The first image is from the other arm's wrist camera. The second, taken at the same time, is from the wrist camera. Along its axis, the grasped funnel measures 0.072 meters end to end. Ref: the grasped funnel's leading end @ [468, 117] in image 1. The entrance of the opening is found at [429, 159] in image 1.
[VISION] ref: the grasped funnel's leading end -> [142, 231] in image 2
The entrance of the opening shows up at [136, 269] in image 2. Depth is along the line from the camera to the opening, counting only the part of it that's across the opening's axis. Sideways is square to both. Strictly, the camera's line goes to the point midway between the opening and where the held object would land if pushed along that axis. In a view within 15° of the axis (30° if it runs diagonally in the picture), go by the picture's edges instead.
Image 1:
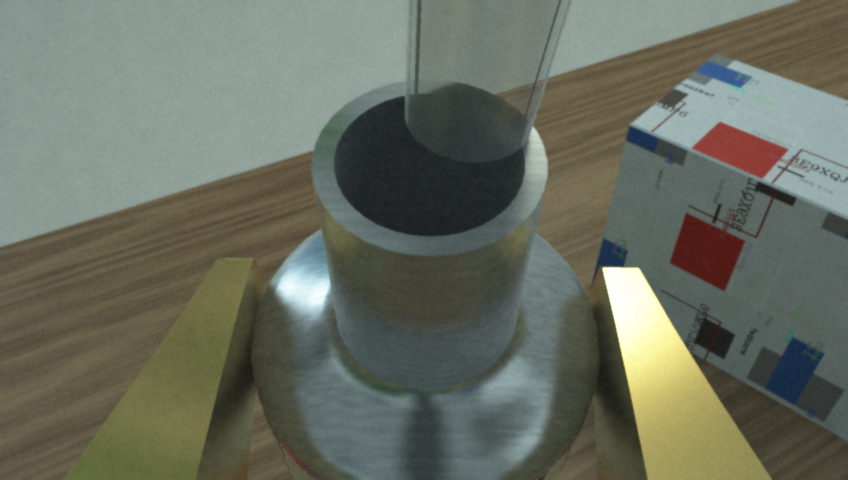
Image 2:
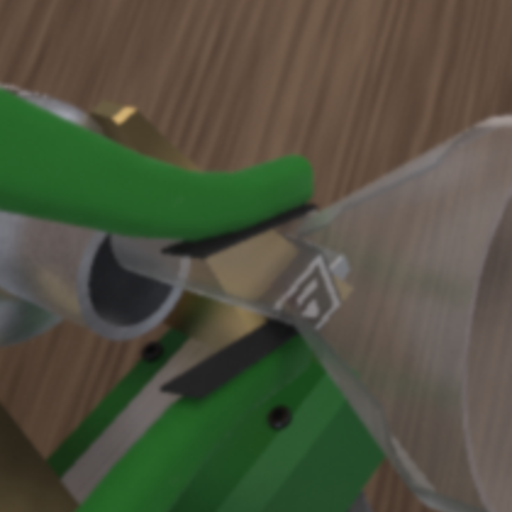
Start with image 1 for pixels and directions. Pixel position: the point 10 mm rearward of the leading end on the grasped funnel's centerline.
[483, 26]

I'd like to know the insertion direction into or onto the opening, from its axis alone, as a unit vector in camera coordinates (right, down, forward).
[-0.01, 0.59, 0.81]

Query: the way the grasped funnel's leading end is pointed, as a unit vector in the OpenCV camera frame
[-0.08, 0.63, 0.77]

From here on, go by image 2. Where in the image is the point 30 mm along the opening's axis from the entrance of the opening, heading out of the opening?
[277, 327]

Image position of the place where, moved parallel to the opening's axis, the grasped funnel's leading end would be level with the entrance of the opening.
[140, 230]

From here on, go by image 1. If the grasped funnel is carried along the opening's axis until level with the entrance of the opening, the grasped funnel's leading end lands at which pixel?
[468, 121]

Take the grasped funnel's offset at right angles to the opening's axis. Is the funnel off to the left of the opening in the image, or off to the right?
It's off to the right.

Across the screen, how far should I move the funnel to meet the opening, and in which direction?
3 mm to the left

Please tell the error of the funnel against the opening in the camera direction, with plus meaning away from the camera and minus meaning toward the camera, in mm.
+5 mm

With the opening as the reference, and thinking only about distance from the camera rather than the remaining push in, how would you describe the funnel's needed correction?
Closer to the camera

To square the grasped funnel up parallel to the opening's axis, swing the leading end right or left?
right

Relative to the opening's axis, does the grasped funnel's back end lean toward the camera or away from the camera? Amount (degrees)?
away, 3°

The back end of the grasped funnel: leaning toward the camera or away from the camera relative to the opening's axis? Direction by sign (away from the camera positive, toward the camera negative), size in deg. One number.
+3
